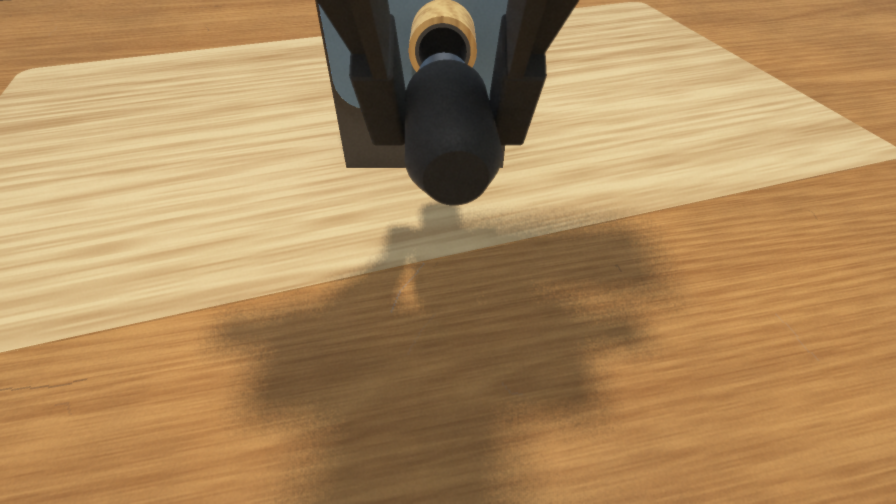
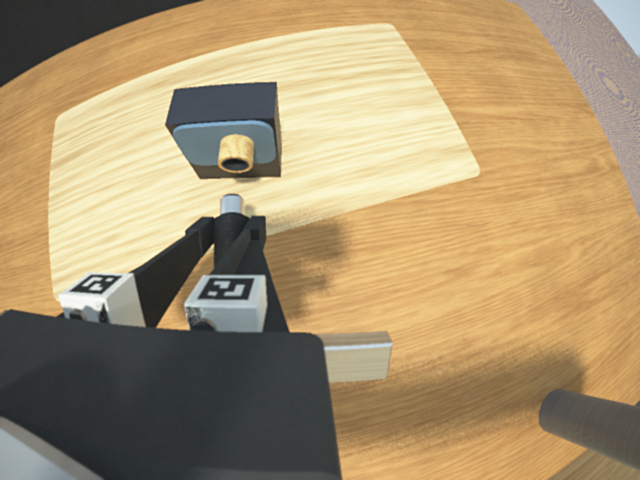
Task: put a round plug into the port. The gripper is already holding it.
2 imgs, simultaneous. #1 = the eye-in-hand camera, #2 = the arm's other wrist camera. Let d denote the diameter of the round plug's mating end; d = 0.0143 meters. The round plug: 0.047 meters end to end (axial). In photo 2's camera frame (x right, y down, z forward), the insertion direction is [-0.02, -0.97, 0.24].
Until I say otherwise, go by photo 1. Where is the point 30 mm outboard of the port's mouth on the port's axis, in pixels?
(441, 99)

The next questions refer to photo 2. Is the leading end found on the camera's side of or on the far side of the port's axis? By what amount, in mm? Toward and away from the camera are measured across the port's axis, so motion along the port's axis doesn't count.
3 mm to the camera's side

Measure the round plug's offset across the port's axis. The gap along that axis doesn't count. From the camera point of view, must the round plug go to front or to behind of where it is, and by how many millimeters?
To behind, 3 mm

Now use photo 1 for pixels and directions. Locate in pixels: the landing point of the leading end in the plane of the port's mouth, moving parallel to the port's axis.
(443, 43)

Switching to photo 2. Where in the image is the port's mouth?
(235, 164)

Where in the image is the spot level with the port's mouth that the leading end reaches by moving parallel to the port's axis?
(234, 162)

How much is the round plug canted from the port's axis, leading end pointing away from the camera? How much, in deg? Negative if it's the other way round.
1

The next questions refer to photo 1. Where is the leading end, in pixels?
(443, 75)

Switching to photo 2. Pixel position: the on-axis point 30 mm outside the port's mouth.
(231, 211)

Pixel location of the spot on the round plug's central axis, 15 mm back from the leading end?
(231, 221)

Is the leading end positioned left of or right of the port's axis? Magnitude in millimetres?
0 mm

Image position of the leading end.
(231, 196)

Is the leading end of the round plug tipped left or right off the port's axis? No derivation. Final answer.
Left

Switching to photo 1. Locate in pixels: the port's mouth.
(442, 52)

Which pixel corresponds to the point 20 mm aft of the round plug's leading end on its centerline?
(447, 112)

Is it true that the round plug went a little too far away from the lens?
No
